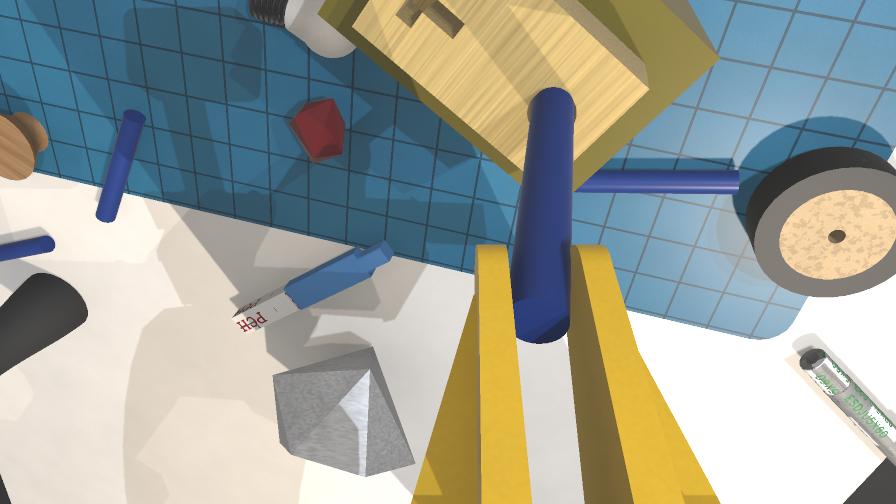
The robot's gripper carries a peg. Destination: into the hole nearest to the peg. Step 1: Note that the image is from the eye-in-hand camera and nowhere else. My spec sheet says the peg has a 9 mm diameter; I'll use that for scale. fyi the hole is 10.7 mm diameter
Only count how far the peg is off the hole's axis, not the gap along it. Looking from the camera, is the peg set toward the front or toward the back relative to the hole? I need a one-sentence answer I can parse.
It is set toward the front.

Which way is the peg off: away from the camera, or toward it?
toward

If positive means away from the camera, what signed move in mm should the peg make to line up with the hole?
+2 mm

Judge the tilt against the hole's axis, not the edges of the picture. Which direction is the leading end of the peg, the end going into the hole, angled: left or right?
left

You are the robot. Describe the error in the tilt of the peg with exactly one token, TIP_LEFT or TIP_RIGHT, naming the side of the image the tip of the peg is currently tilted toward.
TIP_LEFT

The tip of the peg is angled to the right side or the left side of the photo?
It is angled to the left side.

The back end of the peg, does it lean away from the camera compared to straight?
Yes

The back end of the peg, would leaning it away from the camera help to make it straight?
No

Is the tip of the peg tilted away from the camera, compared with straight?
No
